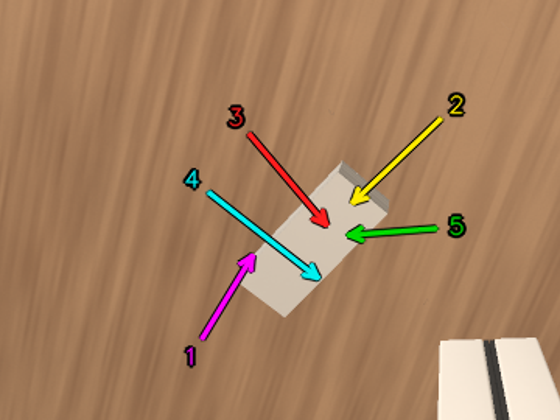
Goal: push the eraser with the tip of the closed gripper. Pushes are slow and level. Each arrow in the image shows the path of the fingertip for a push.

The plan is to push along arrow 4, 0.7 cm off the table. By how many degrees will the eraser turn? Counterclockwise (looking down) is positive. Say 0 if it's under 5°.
45

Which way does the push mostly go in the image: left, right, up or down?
right

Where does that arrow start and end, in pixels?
From (209, 193) to (317, 277)
